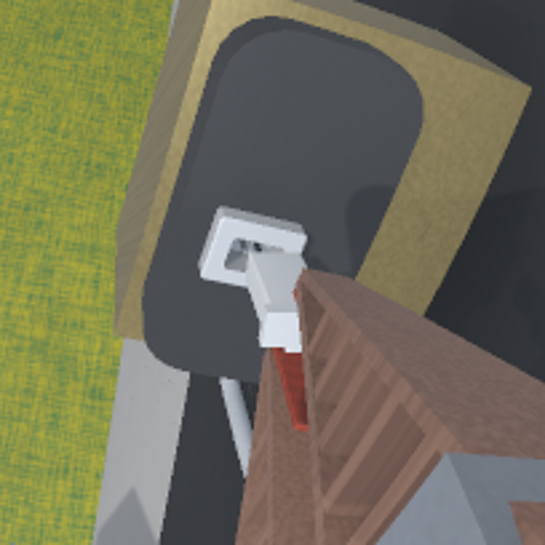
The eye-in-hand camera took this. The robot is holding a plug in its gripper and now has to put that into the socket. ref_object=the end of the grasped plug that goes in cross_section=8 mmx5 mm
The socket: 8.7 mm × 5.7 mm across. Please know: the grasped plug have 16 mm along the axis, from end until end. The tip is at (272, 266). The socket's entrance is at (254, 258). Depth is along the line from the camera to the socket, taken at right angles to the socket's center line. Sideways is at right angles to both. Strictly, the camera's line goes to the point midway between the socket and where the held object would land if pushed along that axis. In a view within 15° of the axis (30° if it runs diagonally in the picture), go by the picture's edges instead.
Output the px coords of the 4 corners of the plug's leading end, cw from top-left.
(248, 251), (300, 251), (295, 280), (244, 280)
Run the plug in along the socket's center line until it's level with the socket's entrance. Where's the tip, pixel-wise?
(267, 251)
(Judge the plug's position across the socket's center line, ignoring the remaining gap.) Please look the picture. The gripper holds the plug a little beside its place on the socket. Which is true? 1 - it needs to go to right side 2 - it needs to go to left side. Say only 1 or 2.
2
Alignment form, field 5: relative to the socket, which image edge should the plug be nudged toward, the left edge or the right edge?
Left edge
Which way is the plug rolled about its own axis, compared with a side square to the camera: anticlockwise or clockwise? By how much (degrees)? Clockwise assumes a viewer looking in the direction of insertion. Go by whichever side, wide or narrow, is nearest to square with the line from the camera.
28 degrees clockwise
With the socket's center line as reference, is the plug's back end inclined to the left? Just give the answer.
no
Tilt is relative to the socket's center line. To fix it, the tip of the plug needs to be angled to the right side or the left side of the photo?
It needs to be angled to the right side.
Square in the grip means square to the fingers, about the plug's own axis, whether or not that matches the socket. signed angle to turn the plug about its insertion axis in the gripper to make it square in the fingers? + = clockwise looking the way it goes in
+12°
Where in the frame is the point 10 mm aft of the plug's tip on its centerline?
(288, 303)
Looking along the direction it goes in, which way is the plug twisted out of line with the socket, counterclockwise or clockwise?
It's twisted 12° counterclockwise out of line.
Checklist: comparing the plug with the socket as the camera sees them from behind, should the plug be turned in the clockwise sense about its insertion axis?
Yes
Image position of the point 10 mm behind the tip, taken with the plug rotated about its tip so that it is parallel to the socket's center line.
(285, 305)
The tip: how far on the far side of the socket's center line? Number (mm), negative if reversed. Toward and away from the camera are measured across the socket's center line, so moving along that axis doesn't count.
-1
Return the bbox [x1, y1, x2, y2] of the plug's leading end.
[244, 251, 300, 280]
